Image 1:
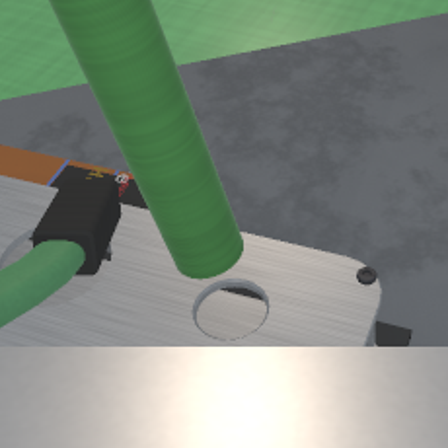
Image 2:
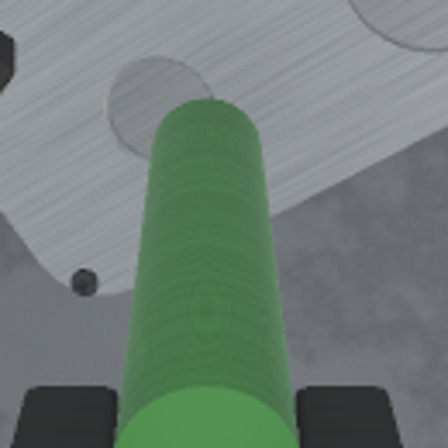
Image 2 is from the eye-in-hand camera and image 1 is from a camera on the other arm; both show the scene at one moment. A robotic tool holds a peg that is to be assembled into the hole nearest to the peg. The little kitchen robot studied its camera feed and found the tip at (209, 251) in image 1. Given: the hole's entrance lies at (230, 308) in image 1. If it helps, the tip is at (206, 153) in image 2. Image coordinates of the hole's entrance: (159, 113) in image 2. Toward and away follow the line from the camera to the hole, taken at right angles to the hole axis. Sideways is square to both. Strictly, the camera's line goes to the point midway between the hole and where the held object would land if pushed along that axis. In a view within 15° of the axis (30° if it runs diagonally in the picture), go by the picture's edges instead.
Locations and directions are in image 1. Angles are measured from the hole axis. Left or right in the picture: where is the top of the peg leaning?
Left
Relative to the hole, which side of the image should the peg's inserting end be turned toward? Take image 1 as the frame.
Left
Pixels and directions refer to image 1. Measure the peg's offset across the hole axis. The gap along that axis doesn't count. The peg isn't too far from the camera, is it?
Yes, it is.
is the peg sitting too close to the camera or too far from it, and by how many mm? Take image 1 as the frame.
too far from the camera, 9.0 mm
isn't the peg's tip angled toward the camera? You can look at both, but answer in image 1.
yes
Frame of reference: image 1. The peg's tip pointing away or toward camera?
toward
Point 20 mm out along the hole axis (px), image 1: (221, 253)
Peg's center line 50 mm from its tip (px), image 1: (136, 82)
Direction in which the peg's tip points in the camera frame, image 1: [0.21, 0.71, 0.68]
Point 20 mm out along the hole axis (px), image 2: (139, 161)
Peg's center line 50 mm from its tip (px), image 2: (206, 267)
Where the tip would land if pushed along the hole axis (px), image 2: (215, 125)
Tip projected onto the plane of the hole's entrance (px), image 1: (215, 282)
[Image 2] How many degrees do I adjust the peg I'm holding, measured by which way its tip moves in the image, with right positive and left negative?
5°
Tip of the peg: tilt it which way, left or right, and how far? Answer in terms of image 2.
5° to the right
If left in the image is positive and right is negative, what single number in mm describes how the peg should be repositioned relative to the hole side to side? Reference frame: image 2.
+9.2 mm
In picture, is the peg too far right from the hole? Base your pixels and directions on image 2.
Yes
